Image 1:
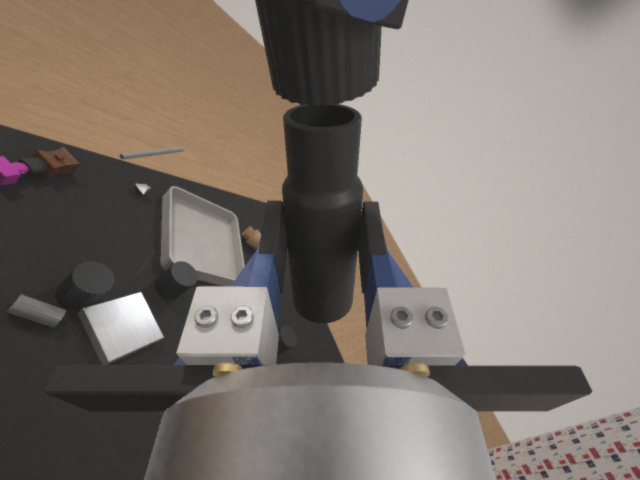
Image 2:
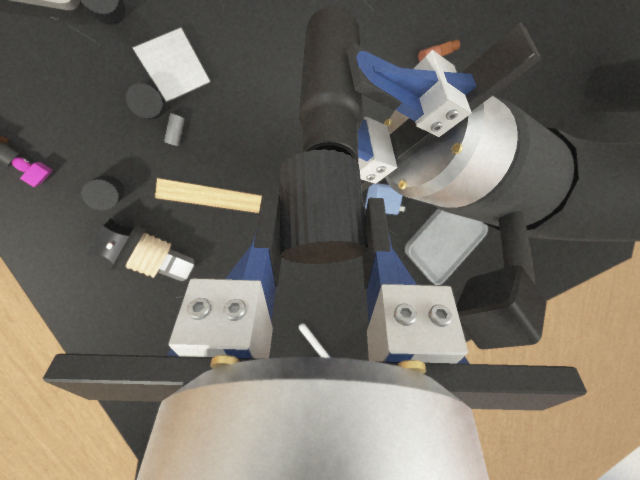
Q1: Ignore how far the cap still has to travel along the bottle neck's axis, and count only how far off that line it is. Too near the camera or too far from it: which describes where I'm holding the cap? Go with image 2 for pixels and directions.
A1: Too near the camera.

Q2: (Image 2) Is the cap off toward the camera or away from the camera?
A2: toward the camera

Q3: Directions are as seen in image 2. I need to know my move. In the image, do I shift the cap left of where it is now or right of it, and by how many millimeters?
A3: Right of it, 3.6 mm

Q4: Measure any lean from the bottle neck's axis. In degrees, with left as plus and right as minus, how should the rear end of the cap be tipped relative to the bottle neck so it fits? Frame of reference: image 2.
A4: +5°

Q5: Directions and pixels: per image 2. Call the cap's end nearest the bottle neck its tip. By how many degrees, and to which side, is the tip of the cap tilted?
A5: 5° to the left

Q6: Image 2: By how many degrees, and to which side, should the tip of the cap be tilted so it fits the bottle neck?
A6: 5° to the right

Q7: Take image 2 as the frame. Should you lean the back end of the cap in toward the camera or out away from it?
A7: toward

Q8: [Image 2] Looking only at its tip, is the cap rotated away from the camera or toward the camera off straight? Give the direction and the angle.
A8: Toward the camera, 9°
